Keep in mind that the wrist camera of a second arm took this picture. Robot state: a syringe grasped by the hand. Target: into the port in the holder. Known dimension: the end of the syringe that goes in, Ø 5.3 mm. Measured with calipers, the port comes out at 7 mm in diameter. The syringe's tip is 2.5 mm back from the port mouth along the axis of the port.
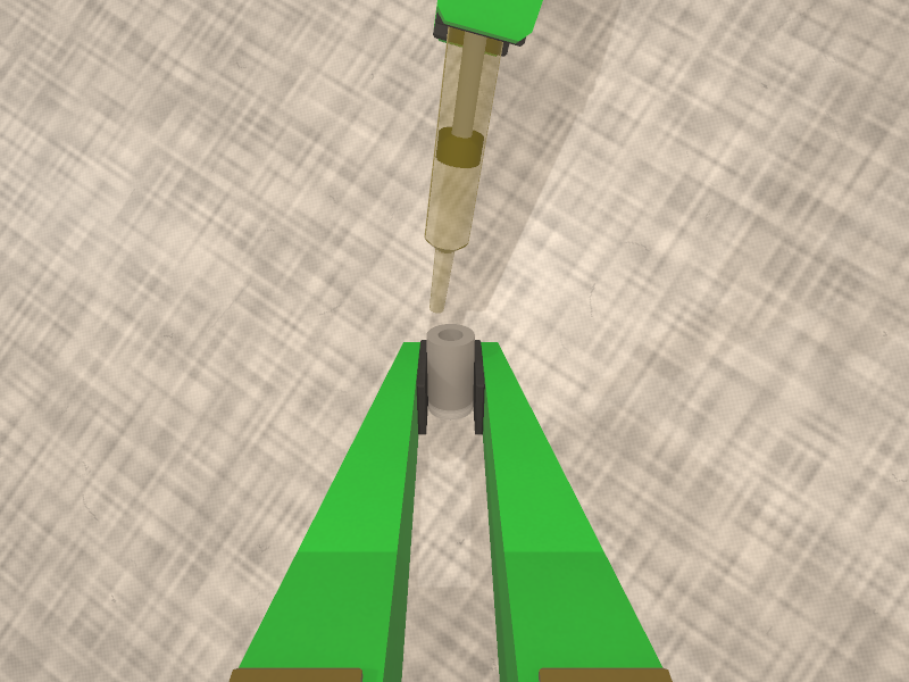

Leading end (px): [436, 308]
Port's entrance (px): [450, 334]
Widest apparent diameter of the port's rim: 25 px
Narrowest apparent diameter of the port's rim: 12 px
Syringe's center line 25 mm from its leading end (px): [447, 231]
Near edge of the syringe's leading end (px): [436, 313]
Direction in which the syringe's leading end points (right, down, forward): [-0.13, 0.77, 0.62]
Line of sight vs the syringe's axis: 55°
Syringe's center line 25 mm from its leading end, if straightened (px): [435, 225]
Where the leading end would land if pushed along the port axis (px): [436, 316]

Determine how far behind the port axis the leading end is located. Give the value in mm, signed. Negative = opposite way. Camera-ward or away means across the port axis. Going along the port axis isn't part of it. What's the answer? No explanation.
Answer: 11.5

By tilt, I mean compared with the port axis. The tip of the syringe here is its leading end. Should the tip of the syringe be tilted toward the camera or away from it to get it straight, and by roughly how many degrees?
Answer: Toward the camera, 10°

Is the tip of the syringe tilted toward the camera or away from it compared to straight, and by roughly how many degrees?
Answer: Away from the camera, 10°
